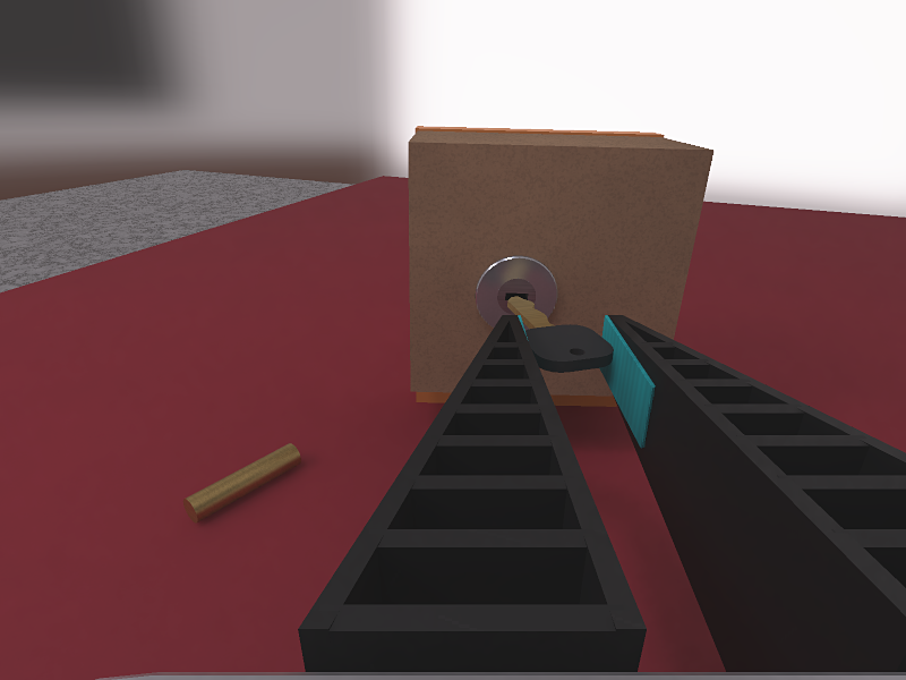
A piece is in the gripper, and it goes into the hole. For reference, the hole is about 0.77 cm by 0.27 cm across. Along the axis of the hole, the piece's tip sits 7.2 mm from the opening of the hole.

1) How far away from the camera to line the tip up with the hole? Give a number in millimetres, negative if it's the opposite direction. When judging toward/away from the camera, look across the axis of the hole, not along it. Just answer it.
2.1
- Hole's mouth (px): (516, 296)
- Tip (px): (514, 299)
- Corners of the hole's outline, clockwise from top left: (505, 292), (528, 293), (527, 300), (505, 300)
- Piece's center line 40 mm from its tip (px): (570, 351)
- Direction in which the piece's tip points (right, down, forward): [-0.27, -0.40, 0.88]
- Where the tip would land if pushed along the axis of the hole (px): (512, 292)
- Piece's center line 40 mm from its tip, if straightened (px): (529, 354)
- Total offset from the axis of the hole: 2.3 mm
